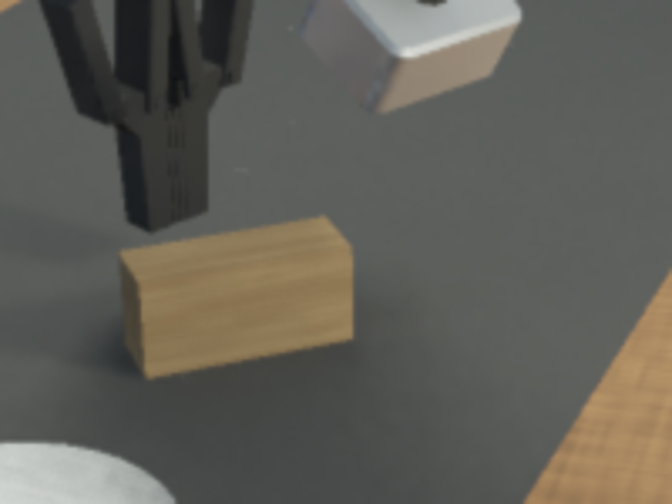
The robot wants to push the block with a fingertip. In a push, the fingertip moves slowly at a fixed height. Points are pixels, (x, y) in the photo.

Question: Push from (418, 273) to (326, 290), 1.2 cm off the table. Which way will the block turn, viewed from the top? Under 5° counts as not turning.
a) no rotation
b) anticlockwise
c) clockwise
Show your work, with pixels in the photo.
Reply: In the photo, it goes mostly left.
The center of mass is at (237, 295). Projected to the push's height, it's at (237, 307).
The push's line passes through the center of mass.
Pushing left, through the center of mass, slides it with almost no turn.
Answer: a
